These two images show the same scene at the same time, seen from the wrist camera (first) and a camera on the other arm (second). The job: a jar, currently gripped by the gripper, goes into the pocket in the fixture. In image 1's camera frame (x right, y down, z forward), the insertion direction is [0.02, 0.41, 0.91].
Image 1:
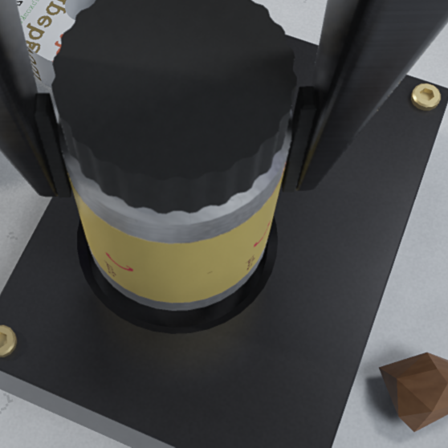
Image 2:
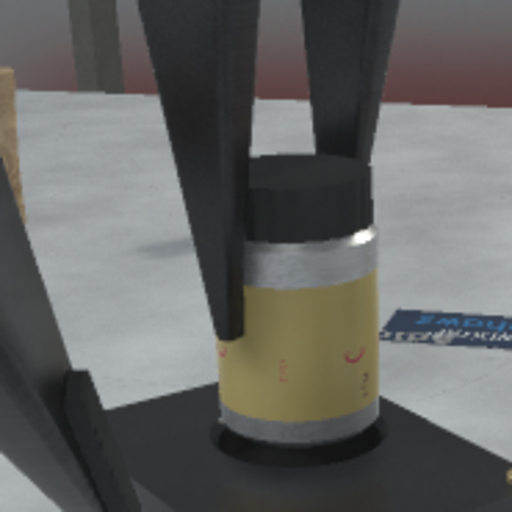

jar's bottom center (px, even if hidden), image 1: (177, 227)
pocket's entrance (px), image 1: (177, 236)
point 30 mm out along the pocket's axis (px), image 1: (175, 176)
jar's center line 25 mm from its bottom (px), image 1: (176, 176)
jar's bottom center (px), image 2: (300, 418)
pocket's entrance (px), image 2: (299, 430)
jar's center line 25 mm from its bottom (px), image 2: (297, 323)
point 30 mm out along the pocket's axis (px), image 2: (294, 316)
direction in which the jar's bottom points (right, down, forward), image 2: [0.01, 0.88, 0.47]
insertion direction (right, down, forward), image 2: [0.01, 0.88, 0.47]
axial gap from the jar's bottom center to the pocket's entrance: 3.4 mm
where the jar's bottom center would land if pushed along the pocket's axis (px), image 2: (301, 430)
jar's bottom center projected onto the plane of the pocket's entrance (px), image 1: (177, 233)
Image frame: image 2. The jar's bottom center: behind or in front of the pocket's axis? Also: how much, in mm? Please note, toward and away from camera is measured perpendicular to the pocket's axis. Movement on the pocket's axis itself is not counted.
0.5 mm in front
